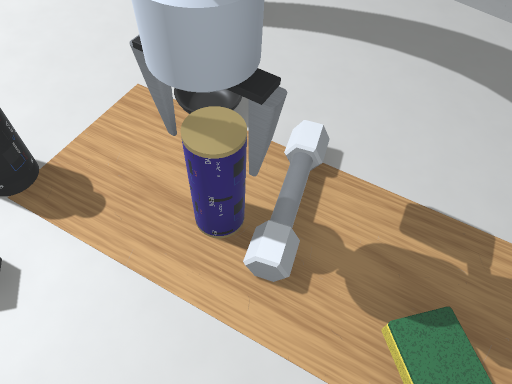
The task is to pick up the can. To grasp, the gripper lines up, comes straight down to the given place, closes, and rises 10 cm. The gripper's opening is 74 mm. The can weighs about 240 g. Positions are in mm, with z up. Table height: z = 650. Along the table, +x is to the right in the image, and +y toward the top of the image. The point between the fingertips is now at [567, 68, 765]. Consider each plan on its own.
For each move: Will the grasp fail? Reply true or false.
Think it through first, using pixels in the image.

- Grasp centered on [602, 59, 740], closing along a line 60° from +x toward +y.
Open fingertips: [230, 212] and [273, 154]
Their height above the table: 90 mm
Way in: clear.
Between the pads: nothing. They close 9 mm to the side of it.
Answer: true

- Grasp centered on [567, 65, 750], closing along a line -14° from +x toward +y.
Open fingertips: [171, 158] and [254, 177]
Their height above the table: 100 mm
Way in: clear.
The fingers overlap it by 34 mm from their tips.
Width at the pads: 49 mm
Once gripped, the pads press on it about 20° from head-on.
Weight: about 240 g
Center of mass: [217, 179], 12 mm horizontally from the middle of where it's gripped
The pads can hold that.
Answer: false

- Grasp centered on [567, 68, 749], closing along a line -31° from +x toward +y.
Open fingertips: [178, 147] and [249, 184]
Their height above the table: 99 mm
Way in: clear.
The fingers overlap it by 35 mm from their tips.
Width at the pads: 50 mm
Once gripped, the pads press on it about 15° from head-on.
Weight: about 240 g
Center of mass: [217, 179], 9 mm horizontally from the middle of where it's gripped
The pads can hold that.
Answer: false

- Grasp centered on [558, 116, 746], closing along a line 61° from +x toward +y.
Open fingertips: [183, 152] and [227, 104]
Their height above the table: 96 mm
Way in: a finger hits the can at [181, 124].
Answer: true

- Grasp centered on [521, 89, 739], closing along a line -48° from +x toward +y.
Open fingertips: [141, 130] and [188, 177]
Their height above the table: 89 mm
Way in: a finger hits the can at [185, 142].
Answer: true

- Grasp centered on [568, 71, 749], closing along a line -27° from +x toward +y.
Open fingertips: [177, 146] and [251, 179]
Their height above the table: 99 mm
Way in: clear.
The fingers overlap it by 35 mm from their tips.
Width at the pads: 52 mm
Once gripped, the pads press on it about 10° from head-on.
Weight: about 240 g
Center of mass: [217, 179], 6 mm horizontally from the middle of where it's gripped
The pads can hold that.
Answer: false
